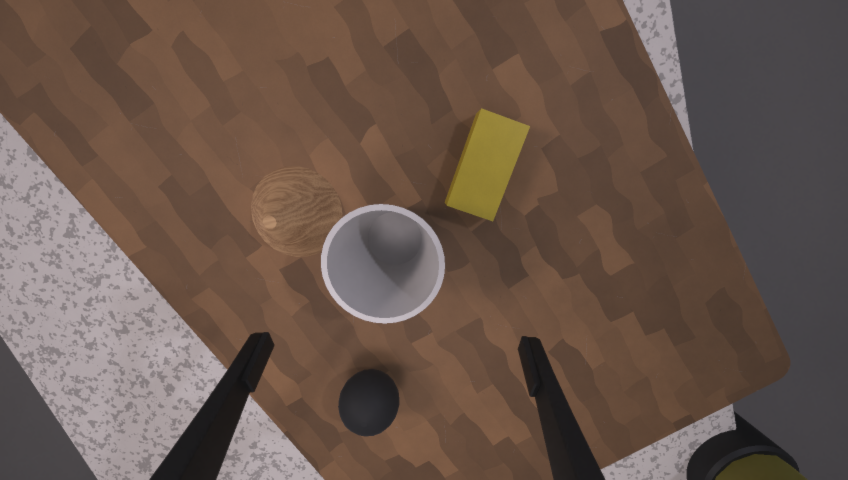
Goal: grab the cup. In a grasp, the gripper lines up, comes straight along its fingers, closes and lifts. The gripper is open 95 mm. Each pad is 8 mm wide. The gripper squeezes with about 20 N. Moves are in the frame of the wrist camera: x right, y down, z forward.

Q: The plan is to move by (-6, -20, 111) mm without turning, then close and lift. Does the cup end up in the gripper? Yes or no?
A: Yes

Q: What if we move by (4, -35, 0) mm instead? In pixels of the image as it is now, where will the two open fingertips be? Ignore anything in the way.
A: (283, 248) and (530, 252)

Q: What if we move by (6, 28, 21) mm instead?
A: (308, 385) and (520, 388)

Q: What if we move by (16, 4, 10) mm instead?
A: (322, 339) and (550, 342)

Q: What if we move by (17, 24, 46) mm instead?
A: (344, 358) and (525, 361)

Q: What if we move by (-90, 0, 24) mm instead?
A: (99, 322) and (306, 325)

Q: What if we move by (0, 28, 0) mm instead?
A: (272, 411) and (519, 415)

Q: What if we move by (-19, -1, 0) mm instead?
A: (223, 336) and (470, 339)

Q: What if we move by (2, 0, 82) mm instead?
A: (335, 299) and (484, 301)
